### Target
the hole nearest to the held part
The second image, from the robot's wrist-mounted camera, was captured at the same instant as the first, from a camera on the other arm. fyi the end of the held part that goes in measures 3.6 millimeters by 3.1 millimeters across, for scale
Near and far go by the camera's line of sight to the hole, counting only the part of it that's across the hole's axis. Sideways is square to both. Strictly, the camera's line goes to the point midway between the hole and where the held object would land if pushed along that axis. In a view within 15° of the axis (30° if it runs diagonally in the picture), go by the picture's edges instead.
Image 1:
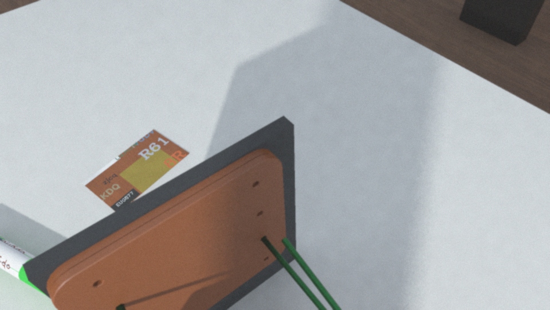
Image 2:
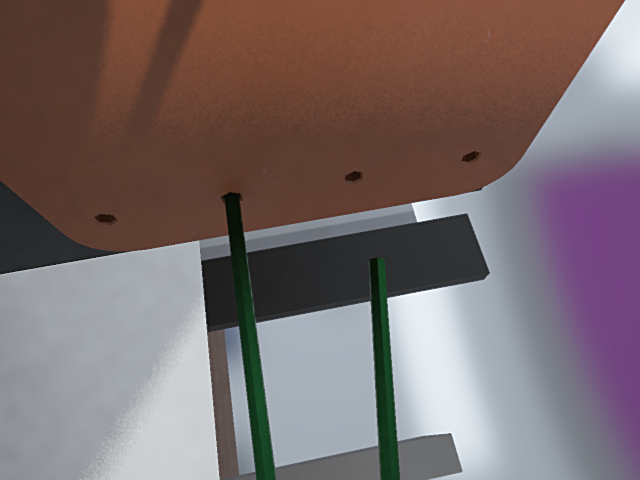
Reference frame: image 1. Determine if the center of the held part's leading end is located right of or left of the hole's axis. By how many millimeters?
Right, 0.7 mm

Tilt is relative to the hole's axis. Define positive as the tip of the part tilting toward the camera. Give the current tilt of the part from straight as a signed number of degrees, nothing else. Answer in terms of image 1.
10

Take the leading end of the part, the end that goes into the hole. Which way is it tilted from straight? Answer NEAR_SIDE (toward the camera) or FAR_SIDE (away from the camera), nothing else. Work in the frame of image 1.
NEAR_SIDE
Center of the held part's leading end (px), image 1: [283, 239]
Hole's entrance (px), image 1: [260, 214]
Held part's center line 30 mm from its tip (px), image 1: [320, 287]
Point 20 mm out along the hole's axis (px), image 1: [282, 239]
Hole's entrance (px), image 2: [353, 177]
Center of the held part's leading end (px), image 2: [376, 260]
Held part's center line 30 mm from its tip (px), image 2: [386, 417]
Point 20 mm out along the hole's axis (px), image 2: [375, 258]
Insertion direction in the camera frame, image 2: [-0.19, -0.88, 0.43]
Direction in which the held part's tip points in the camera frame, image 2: [0.00, -0.89, 0.45]
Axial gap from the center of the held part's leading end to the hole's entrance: 20.2 mm
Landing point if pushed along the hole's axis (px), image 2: [354, 179]
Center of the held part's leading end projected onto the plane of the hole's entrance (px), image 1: [261, 213]

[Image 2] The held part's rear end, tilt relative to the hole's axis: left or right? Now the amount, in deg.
Left, 11°
